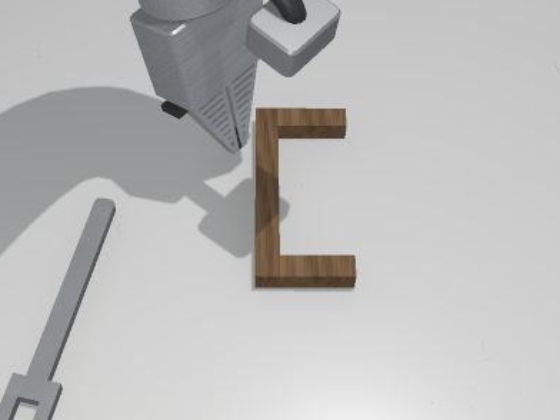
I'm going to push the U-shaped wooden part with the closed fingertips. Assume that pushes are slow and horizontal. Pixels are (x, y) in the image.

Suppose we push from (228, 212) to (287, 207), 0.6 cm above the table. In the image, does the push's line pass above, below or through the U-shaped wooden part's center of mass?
Below it

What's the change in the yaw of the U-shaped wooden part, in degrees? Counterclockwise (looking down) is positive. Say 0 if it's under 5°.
11
